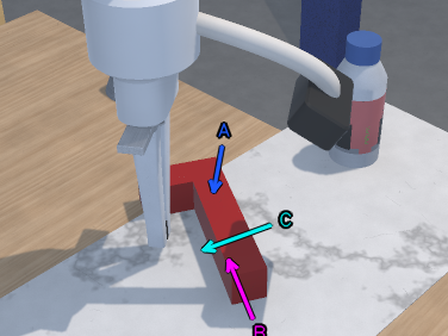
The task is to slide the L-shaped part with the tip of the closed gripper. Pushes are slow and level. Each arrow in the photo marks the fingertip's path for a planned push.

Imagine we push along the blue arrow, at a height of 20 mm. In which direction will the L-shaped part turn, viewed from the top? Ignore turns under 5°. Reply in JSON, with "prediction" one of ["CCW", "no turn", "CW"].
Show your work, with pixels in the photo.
The push goes from (222, 146) to (213, 191).
In the photo, it goes mostly down.
The center of mass is at (209, 216). Projected to the push's height, it's at (209, 210).
The push's line passes through the center of mass.
Pushing down, through the center of mass, slides it with almost no turn.
Answer: {"prediction": "no turn"}
